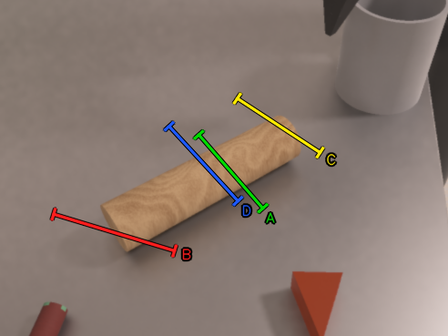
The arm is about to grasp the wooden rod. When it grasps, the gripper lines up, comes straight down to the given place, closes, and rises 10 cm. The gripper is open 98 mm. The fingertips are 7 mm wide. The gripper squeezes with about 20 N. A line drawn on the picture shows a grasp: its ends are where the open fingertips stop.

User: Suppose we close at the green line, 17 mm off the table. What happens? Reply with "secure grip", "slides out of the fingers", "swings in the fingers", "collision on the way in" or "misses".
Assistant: secure grip
